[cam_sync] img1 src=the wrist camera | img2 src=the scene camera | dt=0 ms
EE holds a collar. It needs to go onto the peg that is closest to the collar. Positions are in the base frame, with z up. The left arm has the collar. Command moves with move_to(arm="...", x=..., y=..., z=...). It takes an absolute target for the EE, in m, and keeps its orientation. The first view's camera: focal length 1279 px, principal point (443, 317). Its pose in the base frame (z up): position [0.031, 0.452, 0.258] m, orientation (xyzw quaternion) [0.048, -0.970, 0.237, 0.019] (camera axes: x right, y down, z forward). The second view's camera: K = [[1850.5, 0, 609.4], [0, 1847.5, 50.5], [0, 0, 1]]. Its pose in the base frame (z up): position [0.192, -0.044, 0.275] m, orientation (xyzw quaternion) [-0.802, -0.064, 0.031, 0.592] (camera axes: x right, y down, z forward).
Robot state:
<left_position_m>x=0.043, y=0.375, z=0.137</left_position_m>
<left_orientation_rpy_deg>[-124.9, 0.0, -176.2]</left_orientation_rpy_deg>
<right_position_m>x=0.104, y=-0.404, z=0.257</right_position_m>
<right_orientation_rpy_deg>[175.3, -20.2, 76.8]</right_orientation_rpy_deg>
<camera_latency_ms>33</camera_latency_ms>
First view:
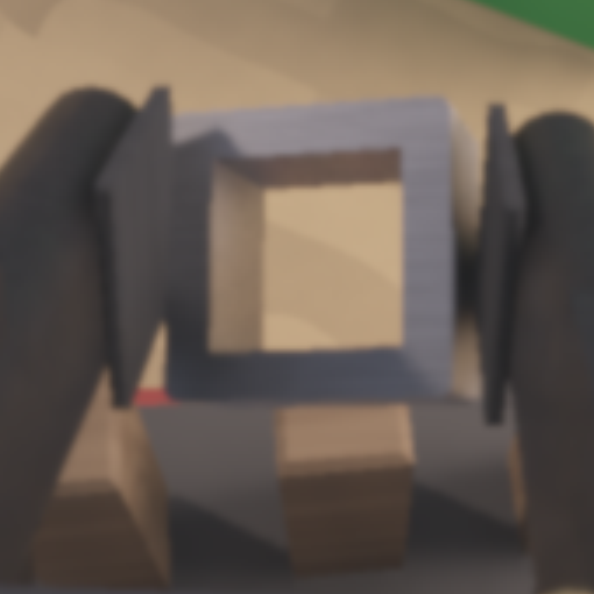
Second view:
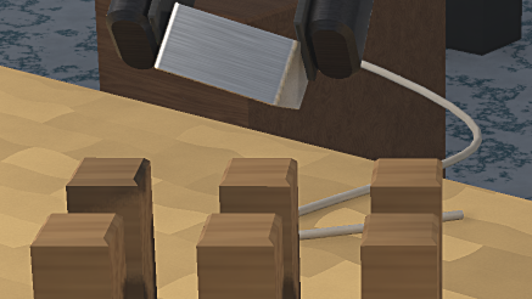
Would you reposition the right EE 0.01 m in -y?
move_to(arm="right", x=0.104, y=-0.414, z=0.257)
